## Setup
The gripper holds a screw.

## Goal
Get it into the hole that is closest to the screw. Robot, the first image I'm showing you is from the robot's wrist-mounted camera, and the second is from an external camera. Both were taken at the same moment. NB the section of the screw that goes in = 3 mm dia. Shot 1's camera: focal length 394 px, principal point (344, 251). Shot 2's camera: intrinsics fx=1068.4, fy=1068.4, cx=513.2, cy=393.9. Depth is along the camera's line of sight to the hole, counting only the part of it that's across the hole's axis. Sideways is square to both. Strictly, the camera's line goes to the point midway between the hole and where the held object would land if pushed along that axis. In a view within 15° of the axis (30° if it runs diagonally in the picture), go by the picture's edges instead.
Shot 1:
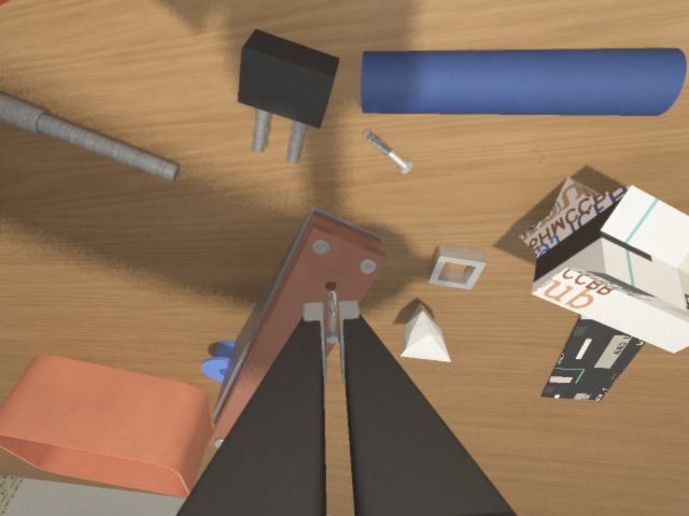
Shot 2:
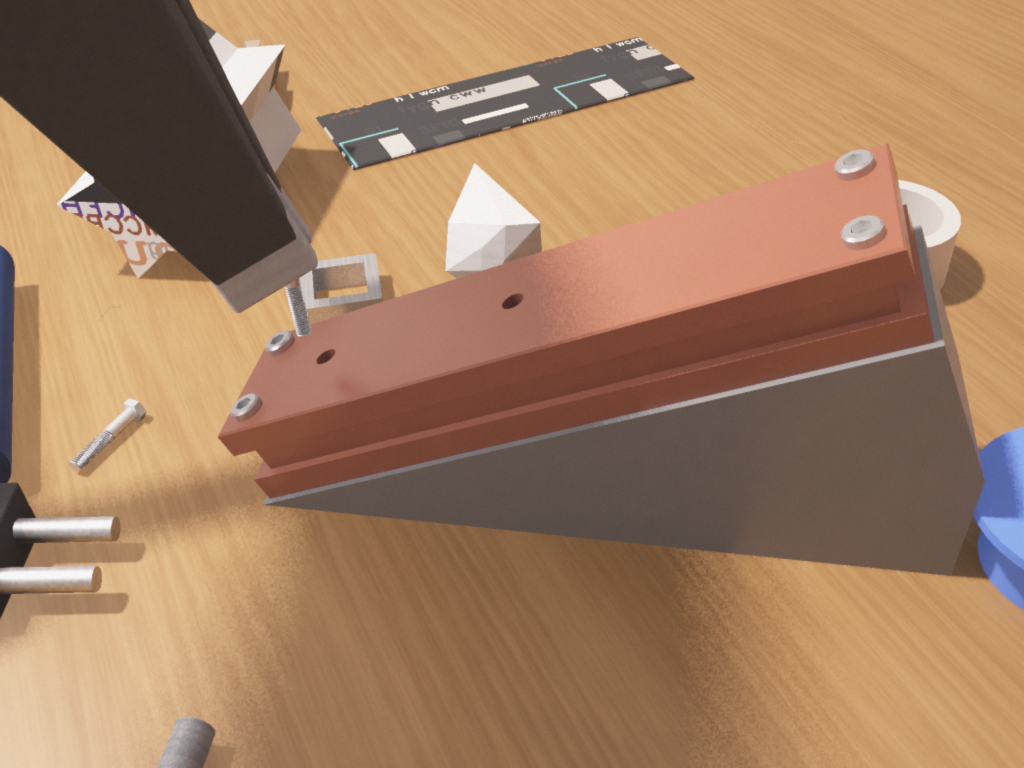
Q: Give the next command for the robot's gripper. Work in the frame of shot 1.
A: Swing the screw's rear end 2 deg right and 21 deg to the near side, pivoting on its tip. Move the screw 0.8 mm to the far side. Then guide it straight in.
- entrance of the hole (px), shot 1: (330, 285)
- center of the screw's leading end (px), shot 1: (332, 293)
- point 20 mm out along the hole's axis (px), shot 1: (332, 316)
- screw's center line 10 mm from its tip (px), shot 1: (332, 315)
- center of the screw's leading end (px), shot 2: (304, 333)
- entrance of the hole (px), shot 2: (325, 356)
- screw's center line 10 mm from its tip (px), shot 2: (293, 287)
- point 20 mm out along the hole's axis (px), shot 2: (268, 277)
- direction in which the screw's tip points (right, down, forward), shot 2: [0.09, 0.83, 0.56]
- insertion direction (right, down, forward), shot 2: [0.44, 0.71, 0.55]
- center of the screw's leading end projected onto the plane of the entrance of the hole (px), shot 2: (322, 357)
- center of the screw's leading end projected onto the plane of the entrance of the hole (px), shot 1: (331, 284)
